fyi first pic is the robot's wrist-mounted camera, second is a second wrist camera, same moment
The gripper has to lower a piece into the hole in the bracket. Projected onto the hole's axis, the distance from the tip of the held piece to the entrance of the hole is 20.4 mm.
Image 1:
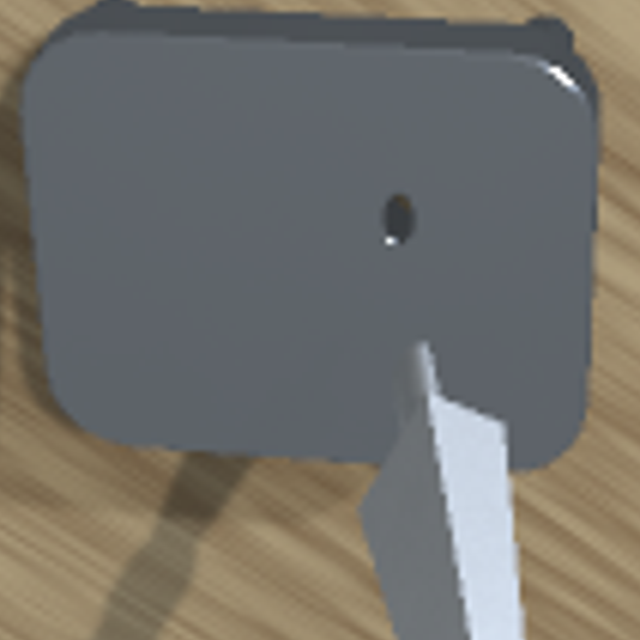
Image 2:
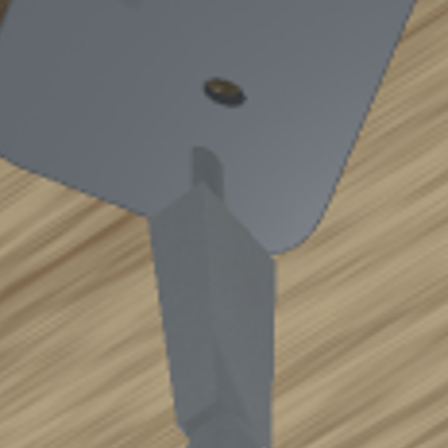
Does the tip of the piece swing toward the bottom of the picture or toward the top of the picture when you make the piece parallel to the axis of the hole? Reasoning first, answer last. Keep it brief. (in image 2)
Tip at (207, 162)
30 mm back along its center line: (218, 341)
If it were straight, that would be at (219, 261)
The difference has a component of 83.5 px toward the bottom of the picture
At about 12.0 px/mm, that's 83.5 / 12.0 = 7.0 mm
Its rear end leans asin(7.0 / 30) = 13° that way, so its tip points toward the top of the picture
=> Down
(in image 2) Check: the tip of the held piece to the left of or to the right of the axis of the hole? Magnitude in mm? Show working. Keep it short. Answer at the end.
Tip at (207, 162), hole at (224, 92)
Gap along the axis ≈ 20.4 mm
Pushed straight in, it lands at (202, 116)
Its miss has a component of 22.3 px to the left
Scale that way ≈ 8.53 px/mm
Offset = 22.3 / 8.53 = 2.6 mm
=> Left, 2.6 mm
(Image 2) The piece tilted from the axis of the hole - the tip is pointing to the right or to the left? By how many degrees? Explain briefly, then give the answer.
Tip at (207, 162)
30 mm back along its center line: (218, 341)
If it were straight, that would be at (219, 261)
The difference has a component of 0.8 px to the left
At about 12.39 px/mm, that's 0.8 / 12.39 = 0.1 mm
Its rear end leans asin(0.1 / 30) = 0° that way
=> 0°
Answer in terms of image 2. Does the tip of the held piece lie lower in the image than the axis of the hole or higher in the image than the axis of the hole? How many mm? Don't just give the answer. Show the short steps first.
Tip at (207, 162), hole at (224, 92)
Gap along the axis ≈ 20.4 mm
Pushed straight in, it lands at (202, 116)
Its miss has a component of 23.3 px toward the bottom of the picture
Scale that way ≈ 8.39 px/mm
Offset = 23.3 / 8.39 = 2.8 mm
=> Lower, 2.8 mm
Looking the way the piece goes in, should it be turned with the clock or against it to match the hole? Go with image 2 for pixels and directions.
Against it
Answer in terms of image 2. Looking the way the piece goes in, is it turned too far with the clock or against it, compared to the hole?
With it
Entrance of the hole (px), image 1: (398, 219)
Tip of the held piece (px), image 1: (410, 366)
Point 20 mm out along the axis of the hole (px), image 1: (367, 346)
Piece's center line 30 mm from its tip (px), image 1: (453, 589)
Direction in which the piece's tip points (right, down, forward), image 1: [-0.09, -0.38, 0.92]
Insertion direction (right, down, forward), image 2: [-0.03, -0.10, 0.99]
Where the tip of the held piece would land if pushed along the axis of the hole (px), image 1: (438, 235)
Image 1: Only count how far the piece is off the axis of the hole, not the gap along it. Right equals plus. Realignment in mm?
-3.8 mm
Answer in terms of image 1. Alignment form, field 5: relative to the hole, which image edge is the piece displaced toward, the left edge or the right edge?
Right edge
